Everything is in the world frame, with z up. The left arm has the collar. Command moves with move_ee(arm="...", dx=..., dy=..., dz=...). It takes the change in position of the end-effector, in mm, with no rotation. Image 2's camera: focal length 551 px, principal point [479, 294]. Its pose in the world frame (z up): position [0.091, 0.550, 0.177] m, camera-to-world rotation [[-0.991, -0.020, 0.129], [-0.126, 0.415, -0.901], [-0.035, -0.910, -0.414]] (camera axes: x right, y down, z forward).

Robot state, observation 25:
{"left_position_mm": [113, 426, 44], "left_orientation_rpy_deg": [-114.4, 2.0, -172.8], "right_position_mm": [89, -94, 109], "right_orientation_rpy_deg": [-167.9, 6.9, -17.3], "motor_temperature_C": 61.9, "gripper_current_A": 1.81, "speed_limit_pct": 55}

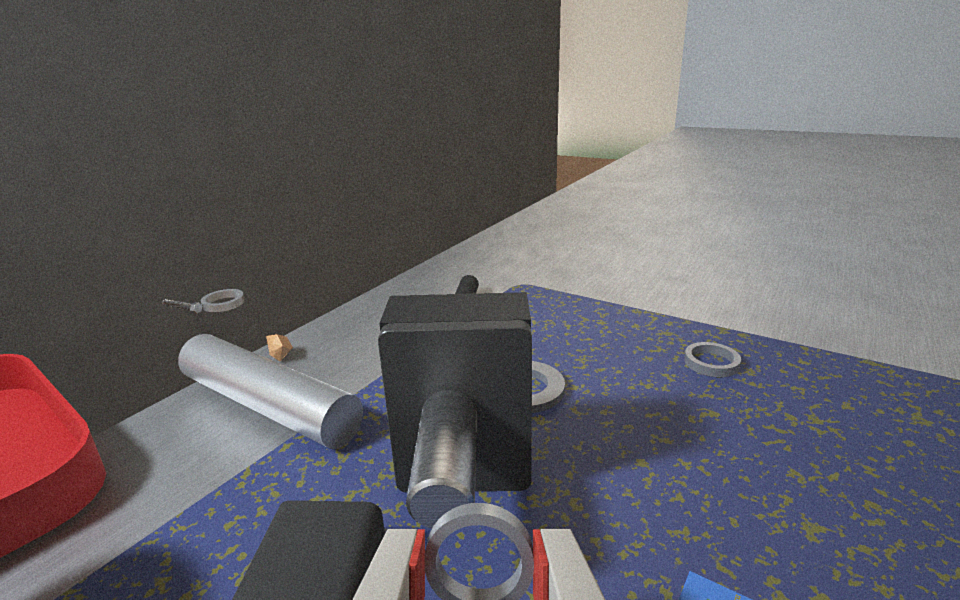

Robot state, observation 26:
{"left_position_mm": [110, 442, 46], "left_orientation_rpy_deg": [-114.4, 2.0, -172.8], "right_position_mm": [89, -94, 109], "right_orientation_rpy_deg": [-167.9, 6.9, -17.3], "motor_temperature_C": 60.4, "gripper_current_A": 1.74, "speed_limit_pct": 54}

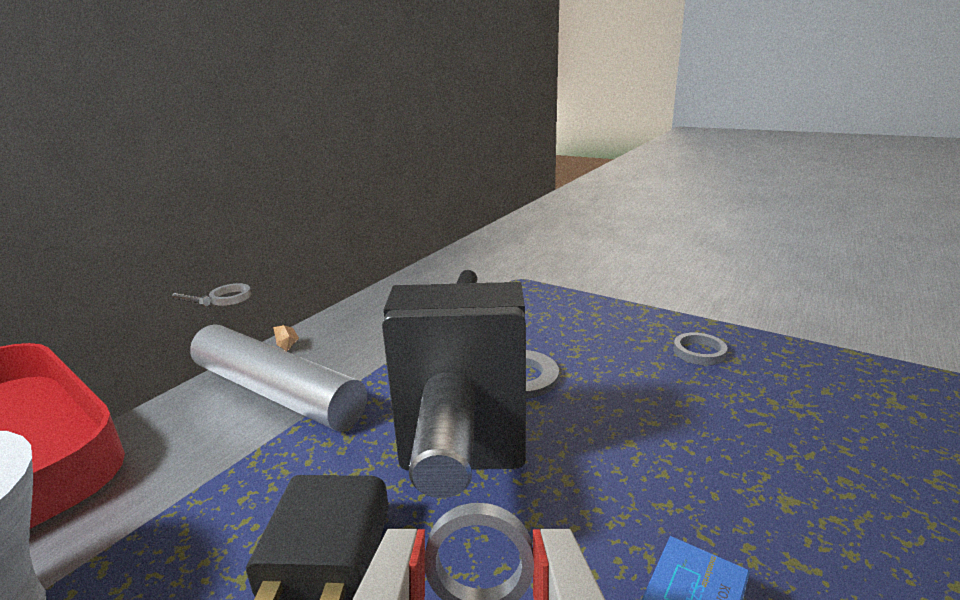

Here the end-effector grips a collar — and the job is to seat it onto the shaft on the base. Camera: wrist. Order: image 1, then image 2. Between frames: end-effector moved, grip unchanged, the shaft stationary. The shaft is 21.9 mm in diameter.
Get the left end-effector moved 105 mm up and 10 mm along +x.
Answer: move_ee(arm="left", dx=10, dy=0, dz=105)
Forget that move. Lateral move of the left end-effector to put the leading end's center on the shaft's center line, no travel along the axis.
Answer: move_ee(arm="left", dx=14, dy=2, dz=-4)
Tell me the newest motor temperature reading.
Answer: 60.4 C
